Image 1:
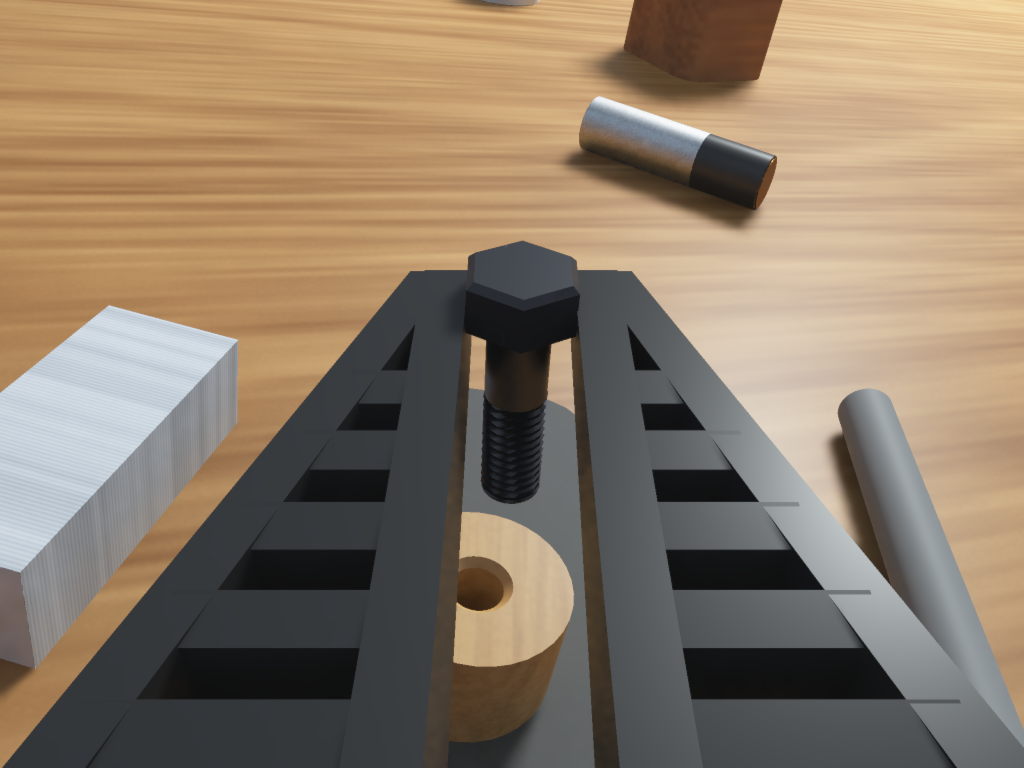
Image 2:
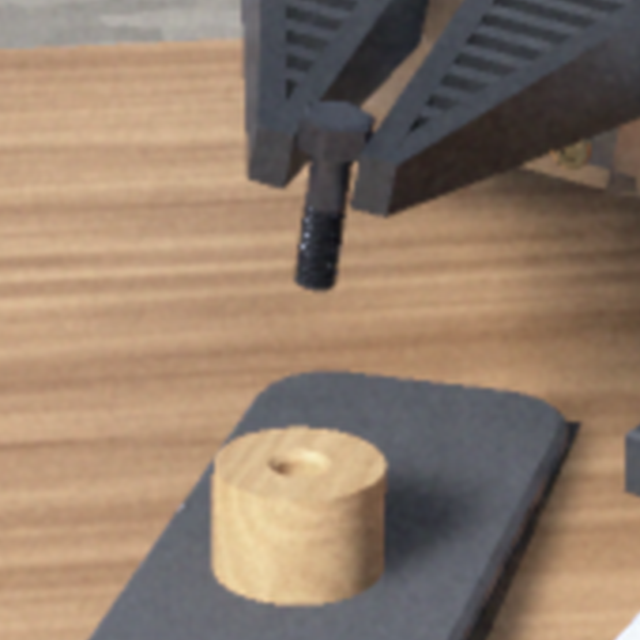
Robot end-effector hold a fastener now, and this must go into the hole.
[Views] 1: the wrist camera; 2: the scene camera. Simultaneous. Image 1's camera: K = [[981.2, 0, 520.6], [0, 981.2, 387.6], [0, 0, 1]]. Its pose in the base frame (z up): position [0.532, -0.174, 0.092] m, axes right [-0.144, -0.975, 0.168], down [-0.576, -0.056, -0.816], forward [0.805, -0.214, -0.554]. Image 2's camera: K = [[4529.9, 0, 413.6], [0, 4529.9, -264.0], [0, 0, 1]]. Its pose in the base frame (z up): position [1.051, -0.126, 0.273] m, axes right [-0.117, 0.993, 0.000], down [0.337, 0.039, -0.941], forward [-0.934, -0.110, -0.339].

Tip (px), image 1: (510, 484)
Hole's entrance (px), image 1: (478, 583)
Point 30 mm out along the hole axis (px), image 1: (530, 344)
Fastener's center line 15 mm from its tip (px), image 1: (519, 336)
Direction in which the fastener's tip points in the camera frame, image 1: [-0.05, 0.78, 0.62]
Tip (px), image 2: (314, 282)
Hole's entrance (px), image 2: (299, 463)
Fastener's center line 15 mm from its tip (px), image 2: (331, 161)
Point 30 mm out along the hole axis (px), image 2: (302, 216)
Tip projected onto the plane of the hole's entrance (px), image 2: (312, 442)
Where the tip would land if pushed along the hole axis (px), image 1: (476, 631)
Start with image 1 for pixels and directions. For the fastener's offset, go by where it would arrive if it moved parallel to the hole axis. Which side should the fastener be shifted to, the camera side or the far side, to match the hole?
The far side, 5.7 mm.
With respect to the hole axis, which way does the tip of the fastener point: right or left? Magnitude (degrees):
7° right
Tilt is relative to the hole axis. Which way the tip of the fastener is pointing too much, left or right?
It points too much to the right.
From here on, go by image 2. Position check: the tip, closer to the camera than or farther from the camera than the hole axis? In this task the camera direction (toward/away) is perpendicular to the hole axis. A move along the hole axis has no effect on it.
Farther
